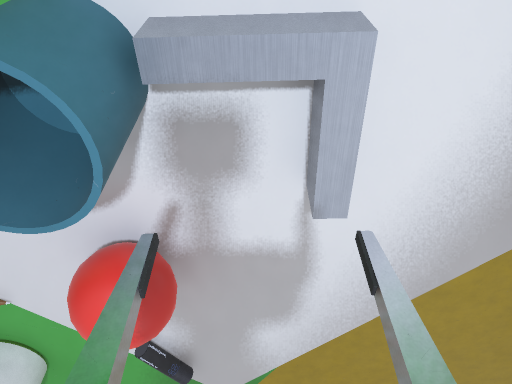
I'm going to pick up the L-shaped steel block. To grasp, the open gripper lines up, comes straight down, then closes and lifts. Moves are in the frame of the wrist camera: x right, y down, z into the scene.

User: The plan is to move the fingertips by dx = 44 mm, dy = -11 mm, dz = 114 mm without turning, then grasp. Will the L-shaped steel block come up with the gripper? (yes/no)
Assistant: no

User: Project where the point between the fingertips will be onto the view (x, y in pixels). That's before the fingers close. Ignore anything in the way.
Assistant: [324, 198]

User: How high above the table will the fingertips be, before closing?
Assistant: 12 mm
